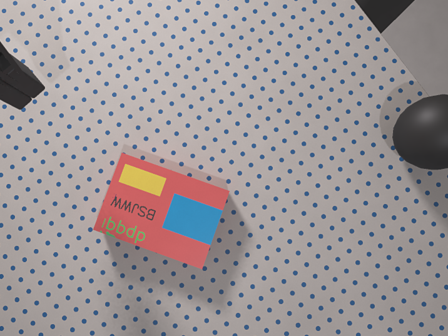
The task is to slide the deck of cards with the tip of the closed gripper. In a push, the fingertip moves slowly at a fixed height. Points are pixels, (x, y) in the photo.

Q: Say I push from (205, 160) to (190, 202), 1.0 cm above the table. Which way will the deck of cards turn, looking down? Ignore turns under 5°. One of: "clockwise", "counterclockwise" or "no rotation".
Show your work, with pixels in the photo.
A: In the photo, it goes mostly down.
The center of mass is at (163, 209).
The push's line passes right of the center of mass.
Pushing down, right of the center of mass, turns it clockwise.
Answer: clockwise
